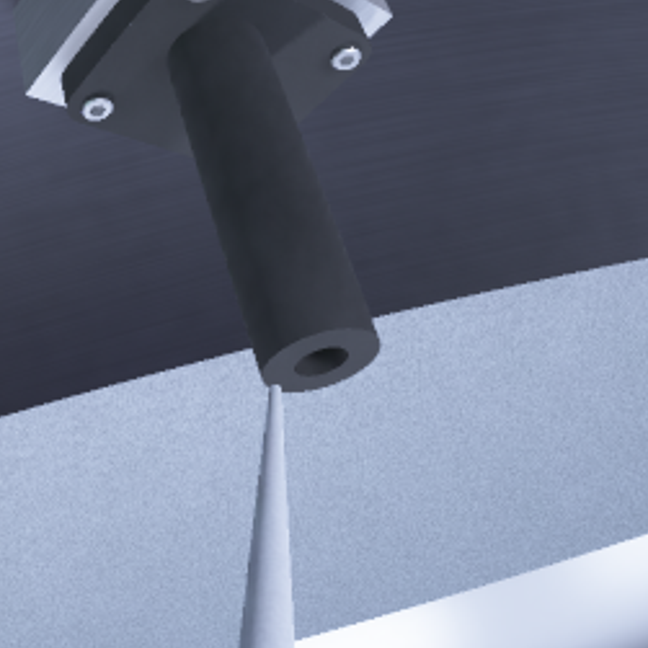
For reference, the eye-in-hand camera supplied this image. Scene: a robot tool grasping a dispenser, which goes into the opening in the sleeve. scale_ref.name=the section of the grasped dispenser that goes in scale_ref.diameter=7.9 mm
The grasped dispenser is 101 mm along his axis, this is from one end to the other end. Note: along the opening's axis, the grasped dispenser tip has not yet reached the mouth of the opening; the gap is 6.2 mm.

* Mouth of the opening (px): (321, 362)
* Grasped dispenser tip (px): (275, 388)
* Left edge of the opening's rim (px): (294, 370)
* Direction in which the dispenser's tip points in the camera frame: [0.00, -0.80, 0.59]
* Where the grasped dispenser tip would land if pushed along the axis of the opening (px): (263, 349)
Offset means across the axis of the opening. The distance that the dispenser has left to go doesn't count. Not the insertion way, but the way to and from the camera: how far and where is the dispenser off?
9.6 mm too close to the camera
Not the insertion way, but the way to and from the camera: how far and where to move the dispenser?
9.6 mm farther from the camera
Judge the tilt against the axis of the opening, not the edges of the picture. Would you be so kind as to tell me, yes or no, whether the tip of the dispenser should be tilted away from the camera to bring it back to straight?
No
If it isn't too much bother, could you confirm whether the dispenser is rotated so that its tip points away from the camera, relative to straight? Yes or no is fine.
Yes
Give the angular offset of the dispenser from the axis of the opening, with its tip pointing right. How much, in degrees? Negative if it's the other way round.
13
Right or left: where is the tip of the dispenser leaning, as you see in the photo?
right
